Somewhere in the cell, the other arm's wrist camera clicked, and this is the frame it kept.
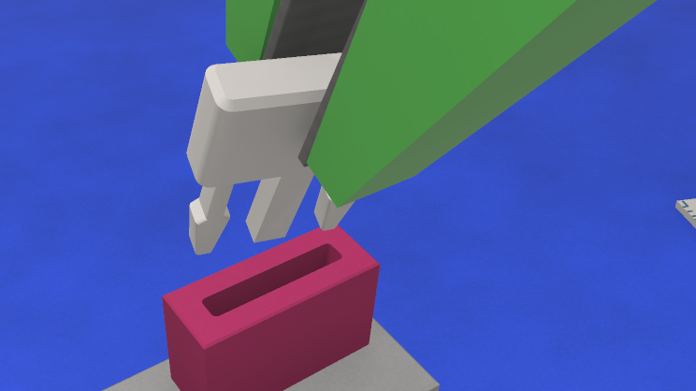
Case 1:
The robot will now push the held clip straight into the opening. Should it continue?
No. Swing the held clip's rear end 12 deg left and 17 deg away from the camera, pivoting on its leading end. Turn it 12 deg counterclockwise, as seen from its rear end. Shift the held clip 2 mm right and 6 mm away from the camera. Then slide it straight in.
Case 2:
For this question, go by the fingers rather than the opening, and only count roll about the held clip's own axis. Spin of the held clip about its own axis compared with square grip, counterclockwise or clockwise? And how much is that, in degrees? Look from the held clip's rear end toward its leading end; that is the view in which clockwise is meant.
clockwise, 12 deg
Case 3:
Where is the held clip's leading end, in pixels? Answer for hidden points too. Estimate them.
[264, 230]
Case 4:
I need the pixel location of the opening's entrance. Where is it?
[274, 278]
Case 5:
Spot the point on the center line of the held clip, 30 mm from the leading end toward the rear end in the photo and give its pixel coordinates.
[314, 113]
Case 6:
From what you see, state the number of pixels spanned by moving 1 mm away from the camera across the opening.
3.9
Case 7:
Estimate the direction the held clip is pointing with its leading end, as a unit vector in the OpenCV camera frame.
[-0.29, 0.49, 0.82]
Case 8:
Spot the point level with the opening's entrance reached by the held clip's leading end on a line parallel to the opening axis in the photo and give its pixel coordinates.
[264, 301]
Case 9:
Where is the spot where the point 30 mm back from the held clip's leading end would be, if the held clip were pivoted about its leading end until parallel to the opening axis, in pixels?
[266, 65]
